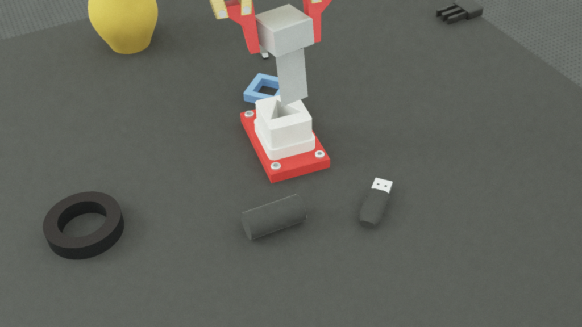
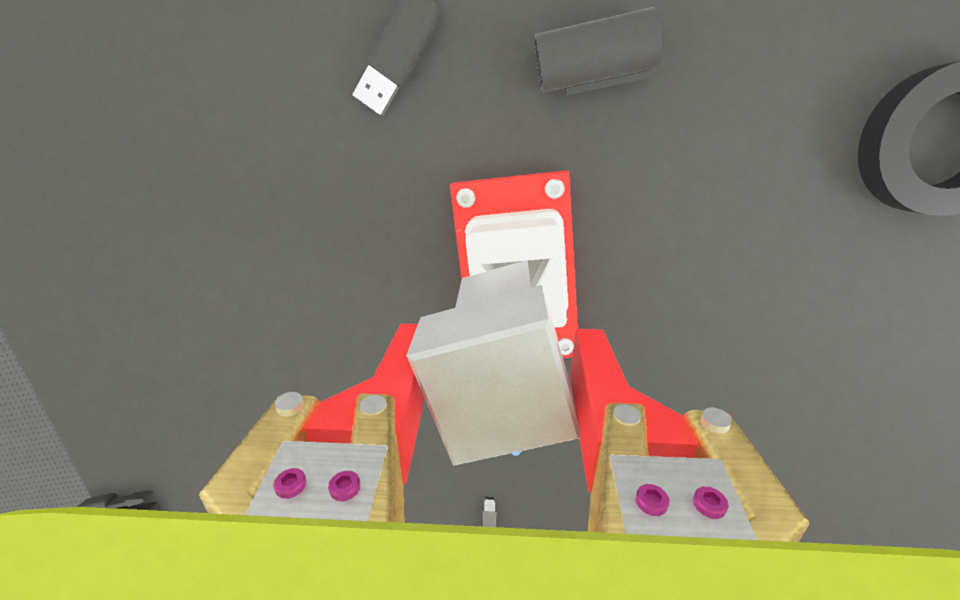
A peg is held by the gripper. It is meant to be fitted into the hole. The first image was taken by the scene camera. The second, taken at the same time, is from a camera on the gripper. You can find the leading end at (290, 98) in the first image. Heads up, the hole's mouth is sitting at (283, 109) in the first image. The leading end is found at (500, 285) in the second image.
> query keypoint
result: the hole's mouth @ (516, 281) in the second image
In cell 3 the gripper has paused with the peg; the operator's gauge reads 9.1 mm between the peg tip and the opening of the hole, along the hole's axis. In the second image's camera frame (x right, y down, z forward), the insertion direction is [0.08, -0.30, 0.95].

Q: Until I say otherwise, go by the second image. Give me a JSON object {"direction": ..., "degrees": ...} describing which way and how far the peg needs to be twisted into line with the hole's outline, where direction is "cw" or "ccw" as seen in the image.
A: {"direction": "cw", "degrees": 11}
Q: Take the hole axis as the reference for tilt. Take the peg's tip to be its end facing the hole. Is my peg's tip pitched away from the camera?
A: No.
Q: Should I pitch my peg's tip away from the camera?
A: Yes.
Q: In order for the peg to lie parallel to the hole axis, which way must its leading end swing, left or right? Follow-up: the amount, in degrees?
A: 3° right
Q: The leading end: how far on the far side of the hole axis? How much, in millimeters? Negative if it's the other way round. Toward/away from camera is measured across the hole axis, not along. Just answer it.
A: -0.5
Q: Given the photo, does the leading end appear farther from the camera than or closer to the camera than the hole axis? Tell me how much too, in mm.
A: 0.5 mm closer
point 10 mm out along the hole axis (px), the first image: (282, 98)
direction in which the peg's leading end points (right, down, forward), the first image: [0.09, 0.79, 0.61]
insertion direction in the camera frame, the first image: [0.03, 0.73, 0.68]
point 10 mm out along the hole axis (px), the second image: (516, 289)
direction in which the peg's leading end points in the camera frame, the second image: [0.05, -0.40, 0.92]
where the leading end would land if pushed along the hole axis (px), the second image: (501, 278)
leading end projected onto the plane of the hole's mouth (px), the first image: (290, 109)
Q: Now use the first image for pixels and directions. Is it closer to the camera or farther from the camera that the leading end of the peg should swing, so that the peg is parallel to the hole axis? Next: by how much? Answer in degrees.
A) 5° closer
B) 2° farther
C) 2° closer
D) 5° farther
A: D
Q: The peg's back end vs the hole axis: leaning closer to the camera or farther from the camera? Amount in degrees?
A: 5° farther
